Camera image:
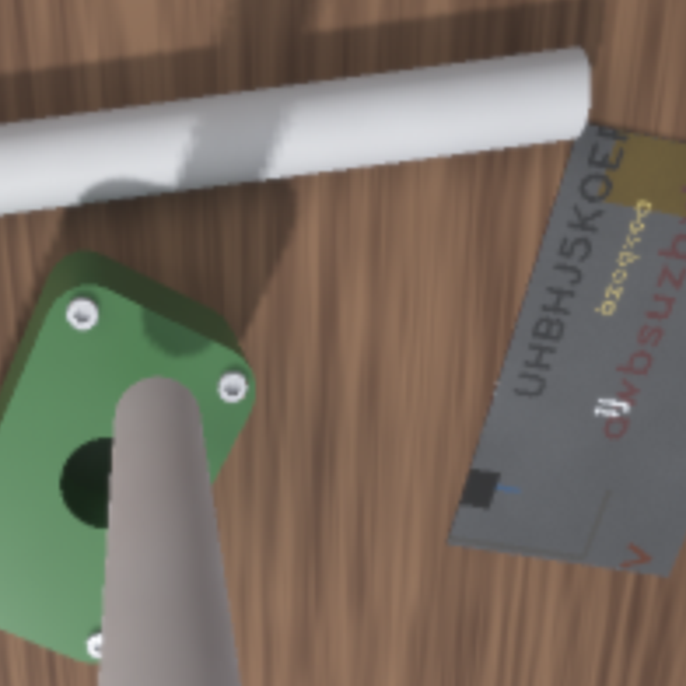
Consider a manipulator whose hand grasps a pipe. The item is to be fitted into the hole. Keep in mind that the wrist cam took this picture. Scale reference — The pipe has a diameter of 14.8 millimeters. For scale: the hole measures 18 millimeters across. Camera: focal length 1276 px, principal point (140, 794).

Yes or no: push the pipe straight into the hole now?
No. Tilt the pipe's tail end 3.0° right, pivoting on its leading end. Move the pipe 10.8 mm left and 15.7 mm away from the camera. Then push it straight in.
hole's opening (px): (107, 484)
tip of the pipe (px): (157, 420)
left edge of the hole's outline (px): (60, 491)
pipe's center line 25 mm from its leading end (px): (159, 464)
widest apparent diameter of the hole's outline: 94 px
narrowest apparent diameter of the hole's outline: 91 px
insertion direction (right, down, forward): [-0.06, -0.54, 0.84]
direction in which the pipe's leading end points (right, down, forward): [0.00, -0.52, 0.85]
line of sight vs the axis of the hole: 19.3°
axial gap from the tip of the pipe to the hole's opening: 17.5 mm
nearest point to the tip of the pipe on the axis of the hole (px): (110, 517)
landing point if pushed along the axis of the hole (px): (151, 392)
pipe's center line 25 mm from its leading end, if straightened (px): (168, 468)
